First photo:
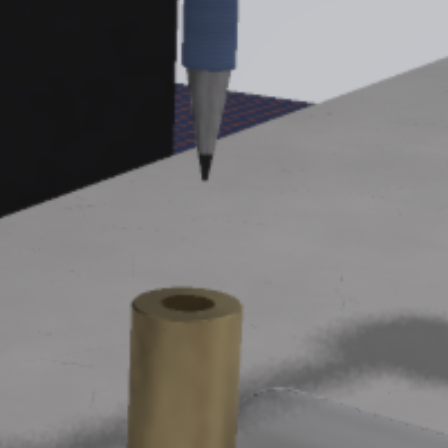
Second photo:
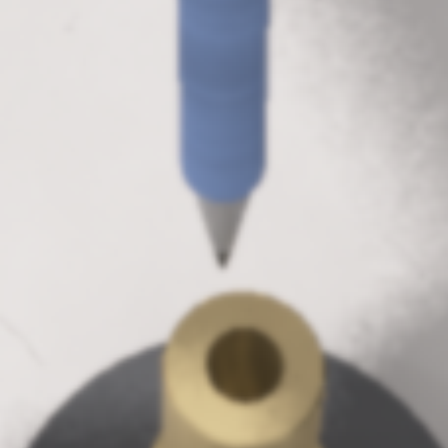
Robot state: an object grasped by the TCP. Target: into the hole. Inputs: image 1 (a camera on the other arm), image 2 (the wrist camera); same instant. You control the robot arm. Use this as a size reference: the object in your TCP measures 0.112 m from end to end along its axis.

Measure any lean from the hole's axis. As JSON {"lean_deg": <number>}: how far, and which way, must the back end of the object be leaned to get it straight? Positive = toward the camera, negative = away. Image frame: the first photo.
{"lean_deg": -2}

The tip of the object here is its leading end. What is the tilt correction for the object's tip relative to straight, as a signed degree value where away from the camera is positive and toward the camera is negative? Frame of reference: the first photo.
-2°

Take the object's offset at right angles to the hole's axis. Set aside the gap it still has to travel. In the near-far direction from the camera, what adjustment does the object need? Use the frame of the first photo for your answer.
Move it farther from the camera.

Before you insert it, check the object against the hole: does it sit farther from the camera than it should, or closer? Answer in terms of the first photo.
Closer

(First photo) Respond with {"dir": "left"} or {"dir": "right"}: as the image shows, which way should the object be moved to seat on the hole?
{"dir": "left"}

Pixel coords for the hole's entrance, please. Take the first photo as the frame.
[187, 303]

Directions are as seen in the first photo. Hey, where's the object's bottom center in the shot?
[204, 180]

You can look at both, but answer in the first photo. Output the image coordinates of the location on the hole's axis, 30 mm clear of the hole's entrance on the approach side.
[193, 143]

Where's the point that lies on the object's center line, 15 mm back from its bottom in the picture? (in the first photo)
[207, 98]

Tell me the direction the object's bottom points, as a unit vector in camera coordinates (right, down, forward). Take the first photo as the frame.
[-0.09, 0.95, 0.30]

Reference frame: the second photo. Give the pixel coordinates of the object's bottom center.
[222, 266]

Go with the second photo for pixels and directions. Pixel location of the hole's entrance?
[244, 364]

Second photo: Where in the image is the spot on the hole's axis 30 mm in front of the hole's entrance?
[252, 240]

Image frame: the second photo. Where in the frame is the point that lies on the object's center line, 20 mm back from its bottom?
[223, 168]

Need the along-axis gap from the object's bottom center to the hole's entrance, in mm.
23.8

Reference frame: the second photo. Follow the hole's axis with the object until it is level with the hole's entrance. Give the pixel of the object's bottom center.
[218, 363]

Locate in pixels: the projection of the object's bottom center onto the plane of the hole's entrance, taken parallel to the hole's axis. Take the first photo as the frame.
[199, 307]

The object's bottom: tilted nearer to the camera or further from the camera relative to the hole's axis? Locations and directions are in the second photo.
Nearer

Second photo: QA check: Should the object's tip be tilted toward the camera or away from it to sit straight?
The tip should be tilted 2° away from the camera.
